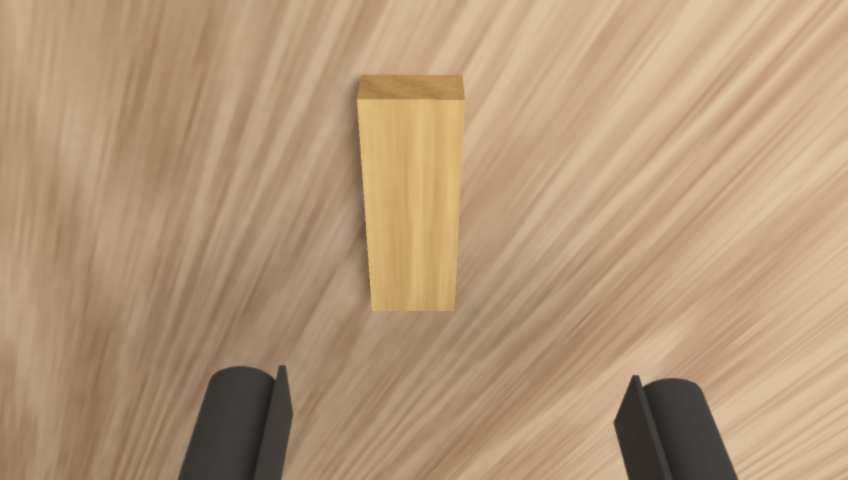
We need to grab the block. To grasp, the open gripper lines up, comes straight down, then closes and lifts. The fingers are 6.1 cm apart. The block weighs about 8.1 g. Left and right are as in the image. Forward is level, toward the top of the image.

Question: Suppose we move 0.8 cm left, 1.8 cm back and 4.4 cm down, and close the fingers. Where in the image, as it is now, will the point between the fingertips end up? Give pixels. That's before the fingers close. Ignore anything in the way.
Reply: (417, 292)

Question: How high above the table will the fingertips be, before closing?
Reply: 0.7 cm

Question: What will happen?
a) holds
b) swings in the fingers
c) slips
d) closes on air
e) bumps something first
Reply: a

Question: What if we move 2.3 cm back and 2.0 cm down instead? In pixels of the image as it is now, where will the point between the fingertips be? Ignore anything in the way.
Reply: (450, 381)

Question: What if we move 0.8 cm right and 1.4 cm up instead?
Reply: (510, 465)
